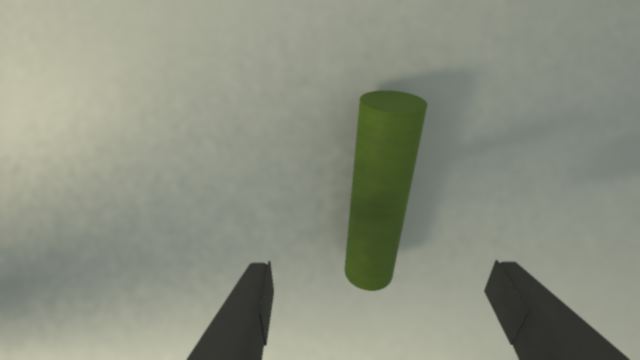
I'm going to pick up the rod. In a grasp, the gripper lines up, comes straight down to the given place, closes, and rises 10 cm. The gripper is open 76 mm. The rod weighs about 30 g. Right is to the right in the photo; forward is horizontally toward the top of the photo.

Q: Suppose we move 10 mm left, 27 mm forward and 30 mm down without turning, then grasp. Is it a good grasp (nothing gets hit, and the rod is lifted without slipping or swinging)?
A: Yes.
